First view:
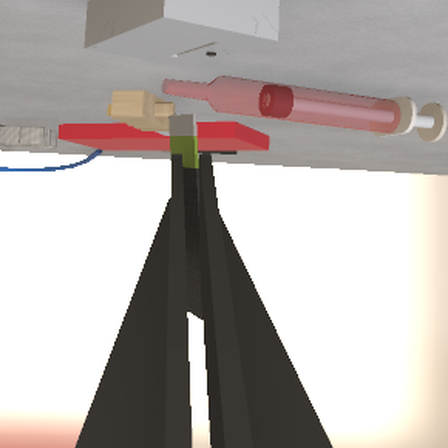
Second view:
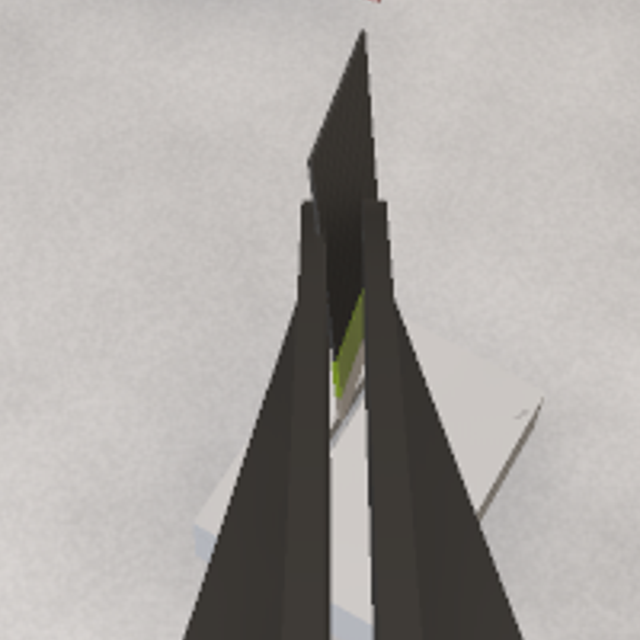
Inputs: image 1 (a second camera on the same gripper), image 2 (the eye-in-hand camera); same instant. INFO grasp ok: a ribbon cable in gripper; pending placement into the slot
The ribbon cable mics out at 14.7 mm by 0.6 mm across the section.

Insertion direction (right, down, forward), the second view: [-0.05, 0.49, 0.87]
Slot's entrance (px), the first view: (195, 50)
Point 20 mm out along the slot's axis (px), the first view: (190, 153)

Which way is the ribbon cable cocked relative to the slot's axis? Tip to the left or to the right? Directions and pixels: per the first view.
Left

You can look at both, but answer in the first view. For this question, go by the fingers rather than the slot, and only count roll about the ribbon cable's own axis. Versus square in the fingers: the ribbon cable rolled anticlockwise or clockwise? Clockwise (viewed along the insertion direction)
Clockwise
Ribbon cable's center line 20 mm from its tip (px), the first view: (187, 219)
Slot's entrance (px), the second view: (337, 426)
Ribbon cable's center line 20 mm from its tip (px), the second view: (350, 231)
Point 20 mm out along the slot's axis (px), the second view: (346, 339)
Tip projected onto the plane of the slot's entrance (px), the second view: (356, 410)

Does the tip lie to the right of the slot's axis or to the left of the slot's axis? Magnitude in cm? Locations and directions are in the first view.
Left, 0.2 cm

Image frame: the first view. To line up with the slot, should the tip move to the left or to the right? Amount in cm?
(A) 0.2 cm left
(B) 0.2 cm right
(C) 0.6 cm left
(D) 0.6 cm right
B
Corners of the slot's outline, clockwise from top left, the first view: (172, 56), (214, 42), (219, 43), (177, 56)
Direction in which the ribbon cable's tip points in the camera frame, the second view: [0.06, 0.61, 0.79]

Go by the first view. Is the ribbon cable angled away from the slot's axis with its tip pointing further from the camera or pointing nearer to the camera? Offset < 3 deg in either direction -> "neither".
Nearer

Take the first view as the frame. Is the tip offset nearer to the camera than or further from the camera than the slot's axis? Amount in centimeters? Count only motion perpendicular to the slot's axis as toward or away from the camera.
Further, 0.2 cm

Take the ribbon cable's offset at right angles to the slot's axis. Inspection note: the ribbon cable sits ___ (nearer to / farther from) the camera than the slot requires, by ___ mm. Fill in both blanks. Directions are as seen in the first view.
Farther from, 2 mm
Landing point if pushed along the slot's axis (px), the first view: (184, 51)
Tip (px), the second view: (363, 358)
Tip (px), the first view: (181, 114)

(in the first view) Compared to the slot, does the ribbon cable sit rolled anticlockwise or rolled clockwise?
Anticlockwise

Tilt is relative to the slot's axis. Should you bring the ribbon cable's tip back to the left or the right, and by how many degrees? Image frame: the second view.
The left, 7°
